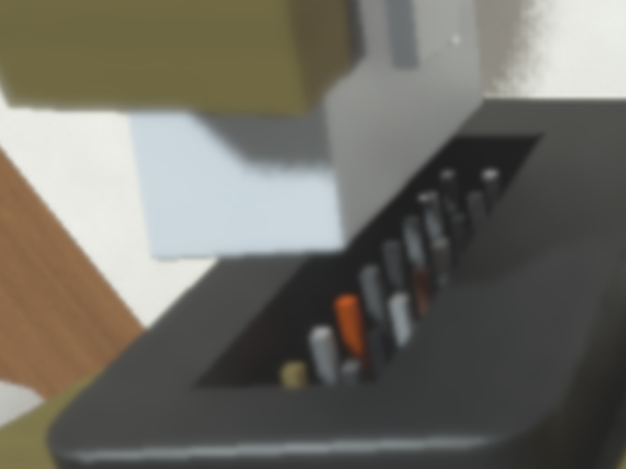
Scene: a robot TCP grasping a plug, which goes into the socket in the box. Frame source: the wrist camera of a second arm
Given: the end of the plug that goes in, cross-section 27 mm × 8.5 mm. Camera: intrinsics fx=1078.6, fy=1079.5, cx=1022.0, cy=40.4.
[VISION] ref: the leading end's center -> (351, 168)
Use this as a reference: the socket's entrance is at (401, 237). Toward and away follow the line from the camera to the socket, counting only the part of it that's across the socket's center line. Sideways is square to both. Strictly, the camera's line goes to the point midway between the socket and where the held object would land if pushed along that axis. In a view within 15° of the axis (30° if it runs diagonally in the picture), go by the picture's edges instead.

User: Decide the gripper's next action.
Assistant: Swing the plug's back end 5.1 degrees to the left and 8.7 degrees nearer to the camera, pivoting on its leading end. Roll it 6.7 degrees clockwise, as seen from its back end. Move the plug 1.8 mm to the right and 2.5 mm nearer to the camera. Then guide it straight in.
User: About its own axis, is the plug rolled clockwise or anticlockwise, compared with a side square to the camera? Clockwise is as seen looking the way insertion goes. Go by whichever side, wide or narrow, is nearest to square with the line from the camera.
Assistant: Clockwise
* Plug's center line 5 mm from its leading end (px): (342, 90)
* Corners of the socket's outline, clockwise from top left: (418, 135), (544, 133), (376, 383), (188, 389)
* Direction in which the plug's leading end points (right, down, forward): [-0.03, 0.98, 0.22]
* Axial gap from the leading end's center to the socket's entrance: 4.2 mm
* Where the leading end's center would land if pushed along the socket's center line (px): (364, 226)
